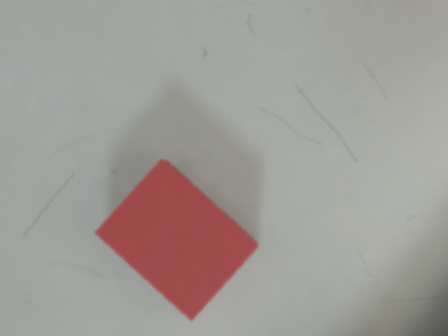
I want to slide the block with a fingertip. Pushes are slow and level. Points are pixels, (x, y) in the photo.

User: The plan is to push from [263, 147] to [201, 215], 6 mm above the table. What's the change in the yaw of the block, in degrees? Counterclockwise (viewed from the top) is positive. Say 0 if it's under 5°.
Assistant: 0
